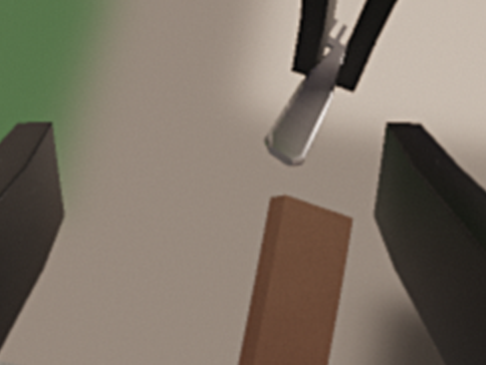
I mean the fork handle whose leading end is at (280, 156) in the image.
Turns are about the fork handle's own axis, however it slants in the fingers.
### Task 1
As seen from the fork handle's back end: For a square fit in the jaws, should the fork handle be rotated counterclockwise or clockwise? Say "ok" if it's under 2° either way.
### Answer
clockwise
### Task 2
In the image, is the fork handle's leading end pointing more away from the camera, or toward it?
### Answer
toward
